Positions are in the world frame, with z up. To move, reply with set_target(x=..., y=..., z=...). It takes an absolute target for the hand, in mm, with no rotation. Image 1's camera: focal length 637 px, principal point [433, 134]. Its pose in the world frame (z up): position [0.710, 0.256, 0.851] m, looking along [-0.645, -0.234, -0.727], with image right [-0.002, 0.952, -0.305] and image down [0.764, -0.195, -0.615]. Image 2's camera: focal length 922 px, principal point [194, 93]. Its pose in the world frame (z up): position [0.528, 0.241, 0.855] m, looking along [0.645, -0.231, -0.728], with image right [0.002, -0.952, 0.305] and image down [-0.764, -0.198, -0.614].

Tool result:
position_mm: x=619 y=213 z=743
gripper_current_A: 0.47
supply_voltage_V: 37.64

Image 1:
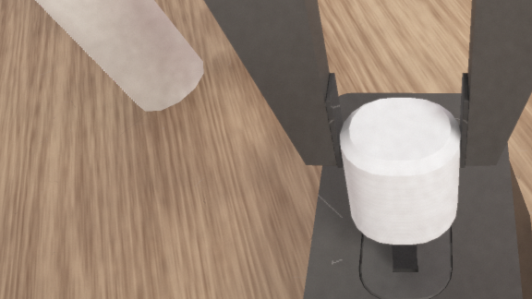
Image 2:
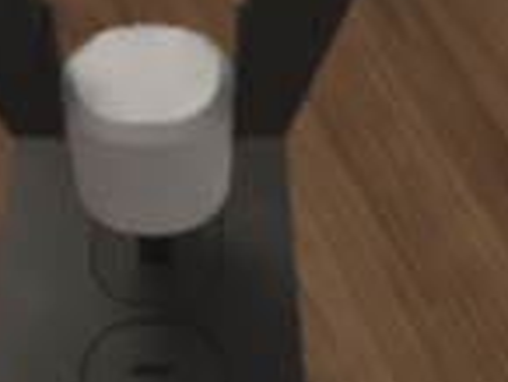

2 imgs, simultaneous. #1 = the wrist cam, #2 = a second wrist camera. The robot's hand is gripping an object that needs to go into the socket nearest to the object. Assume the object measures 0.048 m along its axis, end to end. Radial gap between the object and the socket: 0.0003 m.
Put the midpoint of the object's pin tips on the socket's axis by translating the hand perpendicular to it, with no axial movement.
set_target(x=619, y=213, z=743)
